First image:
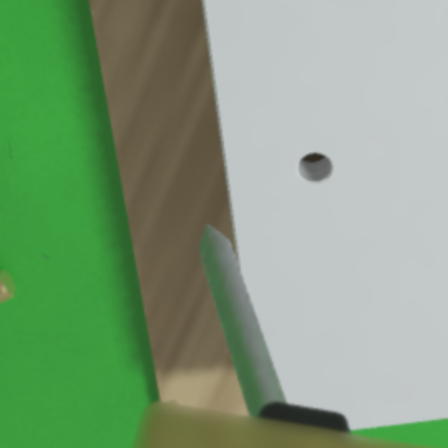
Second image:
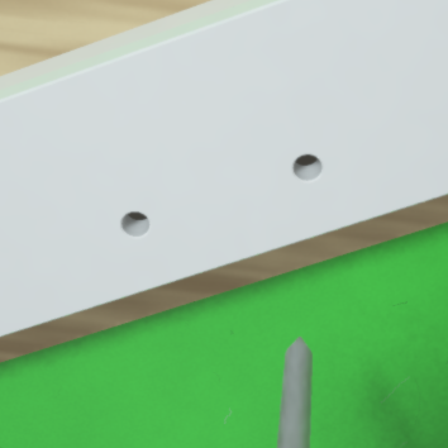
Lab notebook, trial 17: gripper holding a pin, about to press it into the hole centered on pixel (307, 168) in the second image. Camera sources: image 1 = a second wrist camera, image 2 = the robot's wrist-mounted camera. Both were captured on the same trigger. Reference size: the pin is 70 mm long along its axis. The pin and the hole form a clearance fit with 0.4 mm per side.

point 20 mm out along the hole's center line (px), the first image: [322, 238]
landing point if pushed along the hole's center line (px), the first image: [210, 131]
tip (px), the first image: [207, 226]
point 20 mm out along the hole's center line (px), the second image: [315, 222]
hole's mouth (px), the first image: [314, 168]
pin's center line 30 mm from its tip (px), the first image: [249, 353]
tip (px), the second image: [300, 338]
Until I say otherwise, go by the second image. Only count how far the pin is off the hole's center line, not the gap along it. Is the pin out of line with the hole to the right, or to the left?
left
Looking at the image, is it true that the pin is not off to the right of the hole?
Yes
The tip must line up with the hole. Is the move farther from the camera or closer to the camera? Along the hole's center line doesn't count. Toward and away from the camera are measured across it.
closer
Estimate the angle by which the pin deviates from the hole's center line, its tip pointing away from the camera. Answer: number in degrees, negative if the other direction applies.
9
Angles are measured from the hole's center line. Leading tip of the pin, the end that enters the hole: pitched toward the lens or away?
Away
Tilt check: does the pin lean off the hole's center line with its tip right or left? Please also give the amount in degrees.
right, 4 deg
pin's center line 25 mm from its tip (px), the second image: [294, 423]
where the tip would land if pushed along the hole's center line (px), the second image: [291, 251]
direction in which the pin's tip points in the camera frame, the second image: [0.10, -0.22, 0.97]
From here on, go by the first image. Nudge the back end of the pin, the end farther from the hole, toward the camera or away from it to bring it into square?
Away from it
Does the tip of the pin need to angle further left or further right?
Further right
